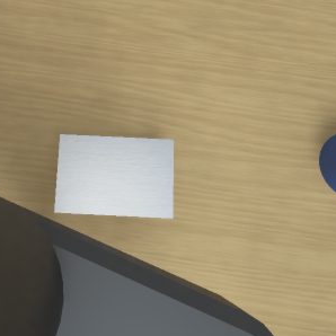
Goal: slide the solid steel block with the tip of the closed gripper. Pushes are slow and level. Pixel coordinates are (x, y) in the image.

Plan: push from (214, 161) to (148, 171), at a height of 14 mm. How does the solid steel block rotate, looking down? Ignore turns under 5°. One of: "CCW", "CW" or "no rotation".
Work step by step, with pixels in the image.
In the image, it goes mostly left.
The center of mass is at (114, 177).
The push's line passes through the center of mass.
Pushing left, through the center of mass, slides it with almost no turn.
Answer: no rotation
